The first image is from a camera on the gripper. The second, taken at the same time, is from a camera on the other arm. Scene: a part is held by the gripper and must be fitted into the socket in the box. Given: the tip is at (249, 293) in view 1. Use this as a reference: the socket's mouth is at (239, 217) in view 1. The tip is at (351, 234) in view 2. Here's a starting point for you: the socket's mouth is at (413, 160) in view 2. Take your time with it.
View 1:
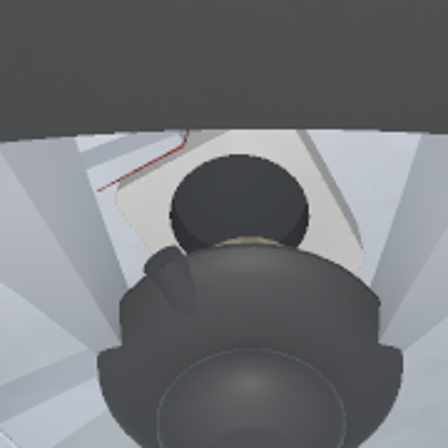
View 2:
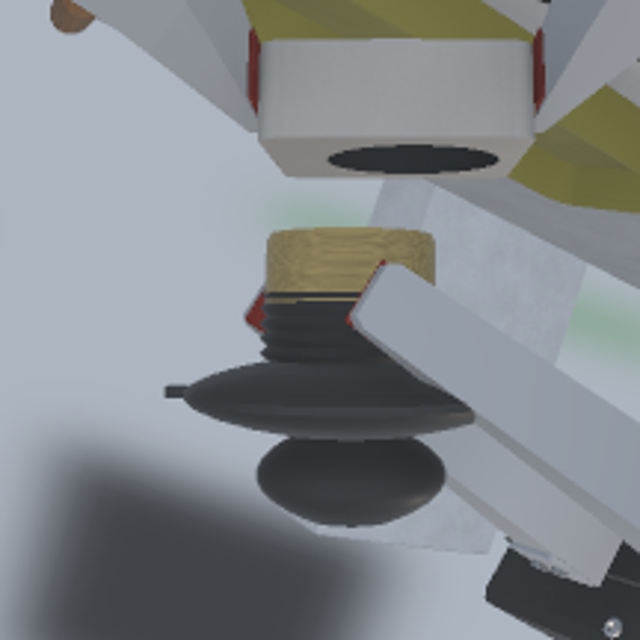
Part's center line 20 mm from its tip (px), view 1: (250, 350)
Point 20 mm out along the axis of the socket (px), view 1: (238, 264)
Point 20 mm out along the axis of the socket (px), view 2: (413, 272)
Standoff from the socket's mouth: 13.7 mm
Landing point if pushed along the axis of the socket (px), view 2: (351, 157)
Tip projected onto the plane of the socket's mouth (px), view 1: (249, 259)

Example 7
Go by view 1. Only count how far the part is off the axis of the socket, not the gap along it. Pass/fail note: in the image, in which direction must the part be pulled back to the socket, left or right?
Left

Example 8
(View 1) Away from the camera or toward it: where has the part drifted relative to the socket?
Away from it

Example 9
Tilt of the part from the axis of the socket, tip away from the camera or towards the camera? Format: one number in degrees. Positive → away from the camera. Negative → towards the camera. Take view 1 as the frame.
0

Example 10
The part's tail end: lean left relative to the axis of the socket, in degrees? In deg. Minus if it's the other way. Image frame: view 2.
0
